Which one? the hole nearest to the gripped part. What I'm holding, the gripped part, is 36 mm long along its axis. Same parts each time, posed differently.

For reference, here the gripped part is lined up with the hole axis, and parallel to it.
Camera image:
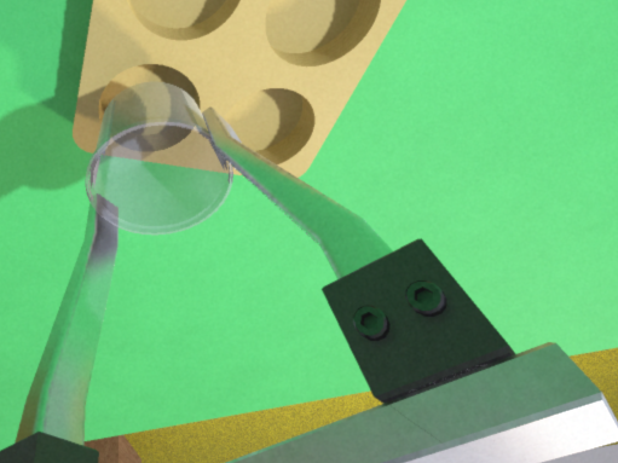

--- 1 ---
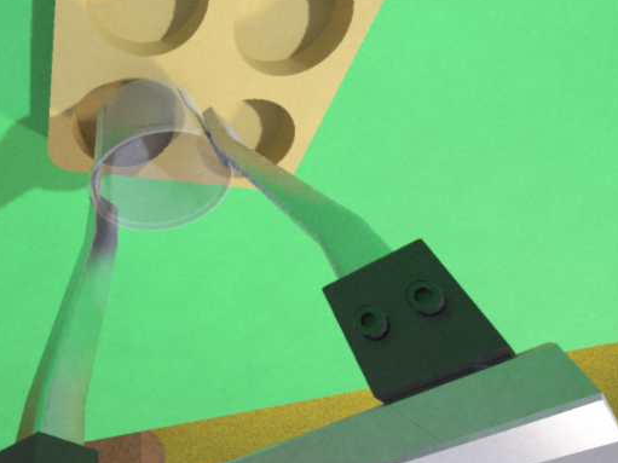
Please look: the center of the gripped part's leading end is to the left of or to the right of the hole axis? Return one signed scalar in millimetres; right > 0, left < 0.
10.2
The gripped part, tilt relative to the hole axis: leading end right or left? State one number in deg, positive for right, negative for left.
-4
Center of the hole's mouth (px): (123, 127)
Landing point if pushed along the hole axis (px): (146, 112)
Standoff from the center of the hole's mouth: 6.8 mm

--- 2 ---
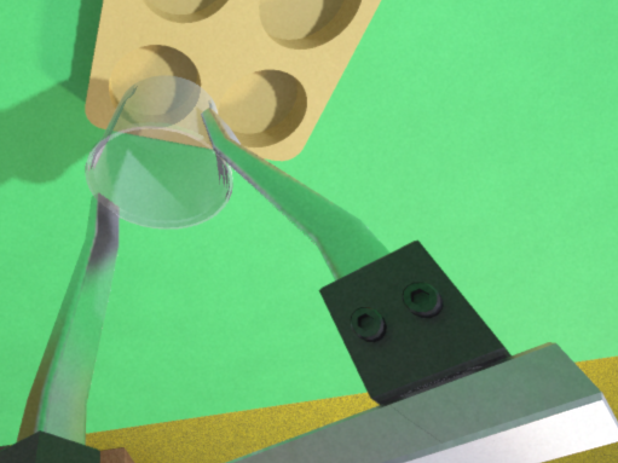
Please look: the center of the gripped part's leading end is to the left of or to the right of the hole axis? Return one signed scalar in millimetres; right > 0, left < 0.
3.7
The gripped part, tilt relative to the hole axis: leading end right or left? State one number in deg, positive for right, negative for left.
10
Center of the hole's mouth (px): (155, 89)
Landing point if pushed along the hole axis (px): (162, 83)
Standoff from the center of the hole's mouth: 34.4 mm

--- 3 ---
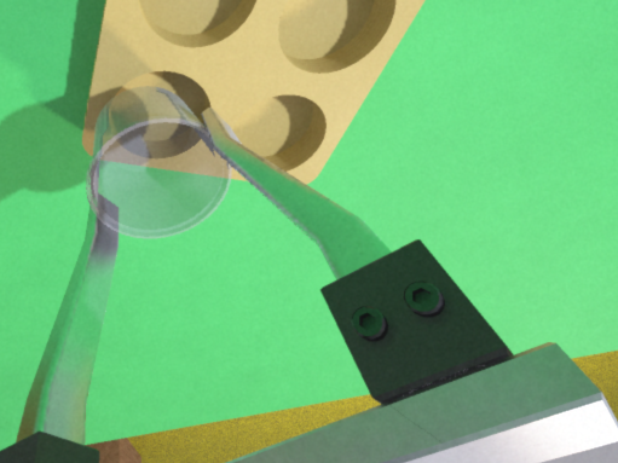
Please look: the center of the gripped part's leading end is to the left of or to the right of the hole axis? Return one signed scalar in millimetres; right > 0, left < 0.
-7.7
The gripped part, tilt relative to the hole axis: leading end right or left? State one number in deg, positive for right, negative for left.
-6
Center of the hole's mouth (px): (160, 118)
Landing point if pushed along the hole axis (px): (142, 120)
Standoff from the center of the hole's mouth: 9.1 mm

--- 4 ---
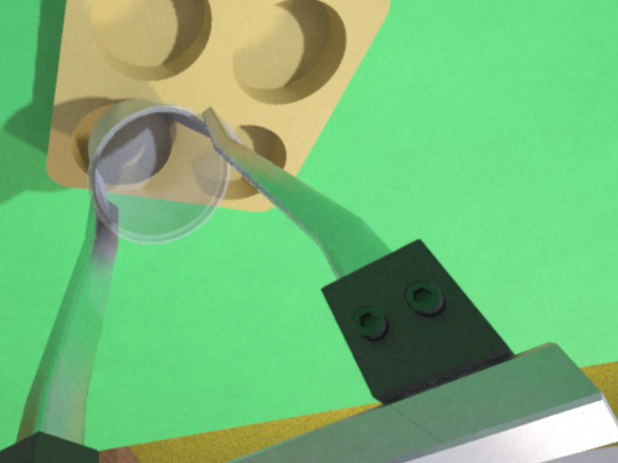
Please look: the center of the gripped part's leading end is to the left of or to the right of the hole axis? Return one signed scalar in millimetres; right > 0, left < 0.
6.5
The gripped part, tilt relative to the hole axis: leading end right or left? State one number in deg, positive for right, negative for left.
-12
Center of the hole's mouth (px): (122, 147)
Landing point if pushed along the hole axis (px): (136, 136)
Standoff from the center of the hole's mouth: 7.5 mm

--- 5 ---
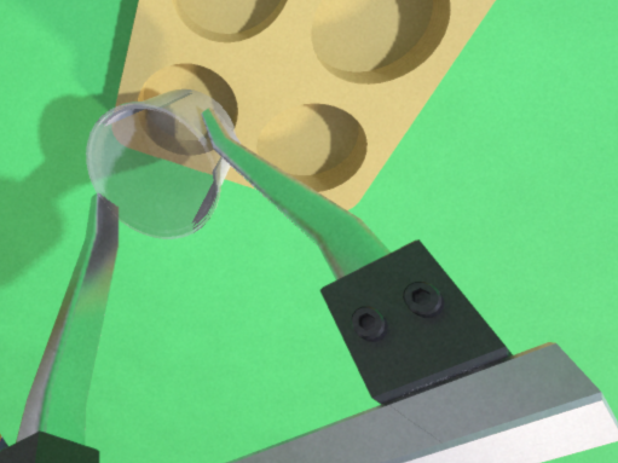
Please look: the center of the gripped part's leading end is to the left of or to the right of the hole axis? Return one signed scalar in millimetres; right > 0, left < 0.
3.2
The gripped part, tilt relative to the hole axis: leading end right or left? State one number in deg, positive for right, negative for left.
16
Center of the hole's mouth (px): (186, 112)
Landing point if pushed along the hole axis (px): (191, 120)
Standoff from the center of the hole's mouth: 16.1 mm

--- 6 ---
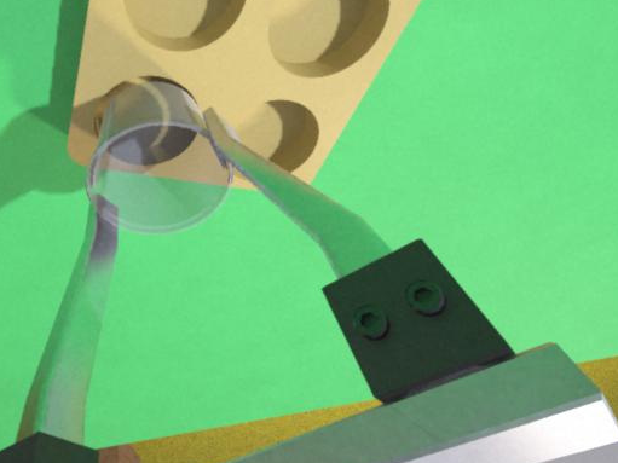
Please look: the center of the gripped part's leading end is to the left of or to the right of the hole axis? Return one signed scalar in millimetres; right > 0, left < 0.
1.6
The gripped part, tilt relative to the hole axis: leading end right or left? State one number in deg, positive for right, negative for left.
0
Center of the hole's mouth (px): (147, 123)
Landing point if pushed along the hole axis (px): (151, 121)
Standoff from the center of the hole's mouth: 3.3 mm

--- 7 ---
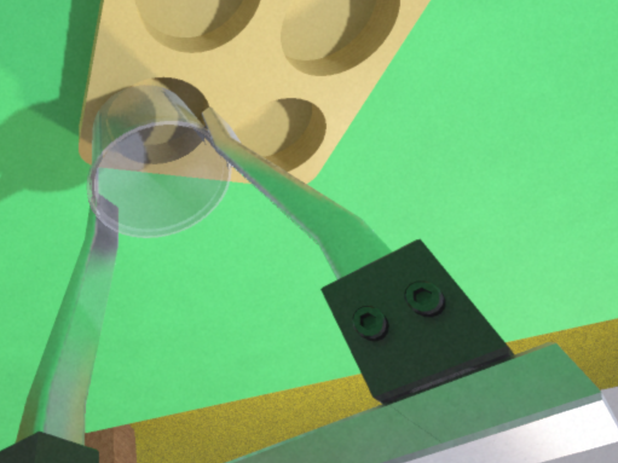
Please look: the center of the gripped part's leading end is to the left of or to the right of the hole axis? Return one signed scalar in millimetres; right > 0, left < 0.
-7.4
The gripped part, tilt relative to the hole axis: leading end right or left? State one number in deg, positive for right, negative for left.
-6
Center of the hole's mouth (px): (158, 124)
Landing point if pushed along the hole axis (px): (141, 125)
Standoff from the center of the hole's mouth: 3.1 mm
